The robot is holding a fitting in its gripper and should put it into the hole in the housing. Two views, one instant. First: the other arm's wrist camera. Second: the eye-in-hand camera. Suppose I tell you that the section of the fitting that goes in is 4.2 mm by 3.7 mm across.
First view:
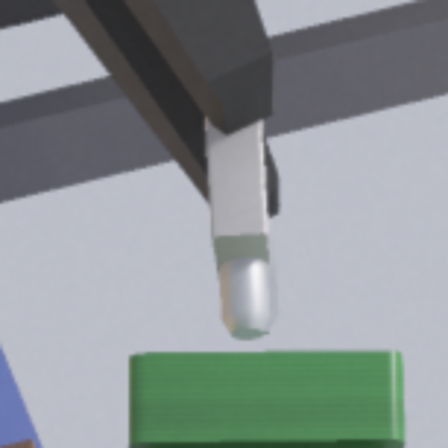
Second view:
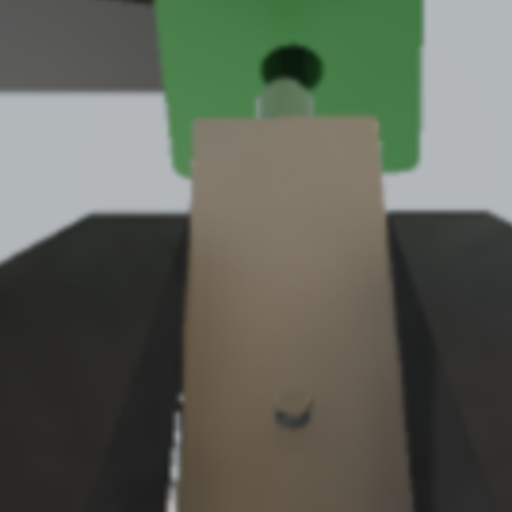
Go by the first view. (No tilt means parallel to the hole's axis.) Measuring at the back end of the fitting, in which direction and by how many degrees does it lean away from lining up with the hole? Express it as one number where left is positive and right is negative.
+3°
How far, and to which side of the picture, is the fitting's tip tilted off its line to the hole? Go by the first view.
3° to the right
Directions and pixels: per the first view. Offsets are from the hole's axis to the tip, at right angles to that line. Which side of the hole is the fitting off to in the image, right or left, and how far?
Left, 1 mm
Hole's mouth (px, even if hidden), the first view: (266, 391)
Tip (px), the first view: (247, 334)
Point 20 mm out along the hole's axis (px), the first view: (262, 136)
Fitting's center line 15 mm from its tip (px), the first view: (236, 144)
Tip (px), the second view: (284, 94)
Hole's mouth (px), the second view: (292, 70)
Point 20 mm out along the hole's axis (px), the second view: (294, 282)
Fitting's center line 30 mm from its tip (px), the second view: (293, 444)
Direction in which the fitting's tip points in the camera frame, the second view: [-0.02, -0.63, 0.78]
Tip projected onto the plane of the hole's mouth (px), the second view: (284, 54)
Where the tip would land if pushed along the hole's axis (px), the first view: (248, 389)
